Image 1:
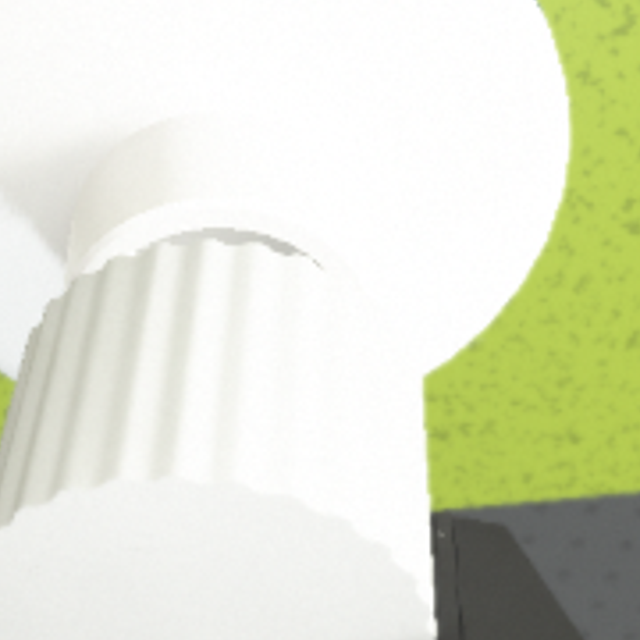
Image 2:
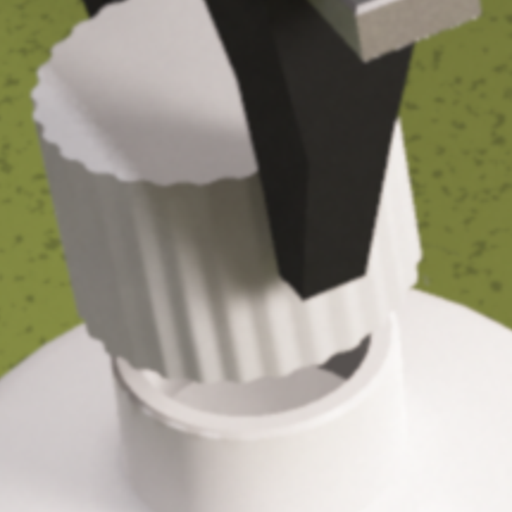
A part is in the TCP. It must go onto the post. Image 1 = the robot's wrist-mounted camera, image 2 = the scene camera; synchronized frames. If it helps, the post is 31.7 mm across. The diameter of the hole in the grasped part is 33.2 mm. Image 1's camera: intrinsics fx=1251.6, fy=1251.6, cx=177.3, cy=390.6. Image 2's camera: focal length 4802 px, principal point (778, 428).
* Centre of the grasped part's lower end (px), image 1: (219, 397)
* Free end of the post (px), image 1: (217, 334)
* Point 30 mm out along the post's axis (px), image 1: (221, 569)
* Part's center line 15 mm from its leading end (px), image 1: (206, 520)
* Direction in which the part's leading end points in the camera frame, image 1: [0.10, -0.70, 0.70]
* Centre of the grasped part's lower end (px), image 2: (248, 273)
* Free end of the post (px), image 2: (253, 337)
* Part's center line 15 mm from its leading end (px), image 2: (226, 162)
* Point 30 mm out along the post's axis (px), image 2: (232, 124)
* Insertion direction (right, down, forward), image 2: [0.00, 0.73, 0.68]
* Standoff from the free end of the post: 9.3 mm
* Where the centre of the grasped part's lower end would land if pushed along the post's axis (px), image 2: (254, 337)
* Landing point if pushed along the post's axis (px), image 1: (218, 333)
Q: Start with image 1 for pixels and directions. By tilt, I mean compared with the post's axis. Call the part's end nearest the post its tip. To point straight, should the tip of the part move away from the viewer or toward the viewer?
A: away
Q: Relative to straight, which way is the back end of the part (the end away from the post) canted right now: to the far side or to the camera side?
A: Far side
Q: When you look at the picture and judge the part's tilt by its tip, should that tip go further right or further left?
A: The tip should go further left.
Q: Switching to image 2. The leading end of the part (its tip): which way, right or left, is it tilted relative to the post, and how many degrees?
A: Right, 4°
